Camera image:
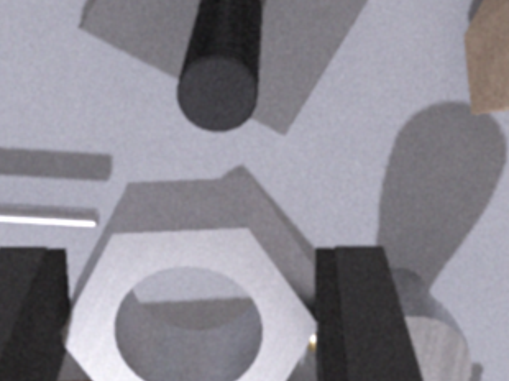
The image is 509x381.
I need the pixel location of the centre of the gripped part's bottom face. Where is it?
[196, 271]

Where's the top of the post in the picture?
[217, 95]

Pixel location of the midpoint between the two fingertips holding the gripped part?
[192, 289]

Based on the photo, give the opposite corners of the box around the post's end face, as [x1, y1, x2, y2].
[178, 59, 255, 130]

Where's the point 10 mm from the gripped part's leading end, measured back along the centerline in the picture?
[190, 314]

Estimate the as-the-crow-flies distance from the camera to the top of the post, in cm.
20.4 cm

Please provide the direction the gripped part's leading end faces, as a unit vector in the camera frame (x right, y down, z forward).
[-0.01, -0.33, 0.95]

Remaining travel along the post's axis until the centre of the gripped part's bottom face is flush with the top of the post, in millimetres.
71 mm

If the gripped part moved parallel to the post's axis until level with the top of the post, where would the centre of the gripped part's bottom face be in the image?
[224, 80]

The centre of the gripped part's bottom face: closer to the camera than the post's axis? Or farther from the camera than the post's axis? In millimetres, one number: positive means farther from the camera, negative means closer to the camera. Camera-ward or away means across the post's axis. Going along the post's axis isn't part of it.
-3

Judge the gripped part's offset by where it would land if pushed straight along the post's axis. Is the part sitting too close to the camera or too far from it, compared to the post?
Too close

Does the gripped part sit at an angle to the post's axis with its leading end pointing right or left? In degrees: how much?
0°
